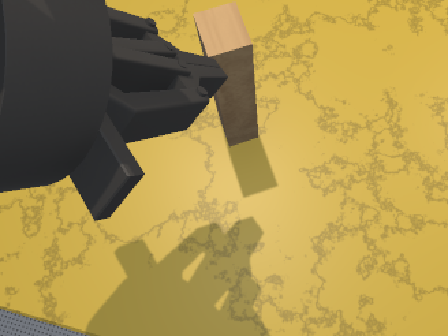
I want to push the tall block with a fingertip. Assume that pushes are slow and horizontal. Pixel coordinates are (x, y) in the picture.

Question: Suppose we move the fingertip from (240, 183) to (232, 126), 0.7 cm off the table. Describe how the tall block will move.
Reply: It slides, and turns clockwise by about 40° (seen from above).
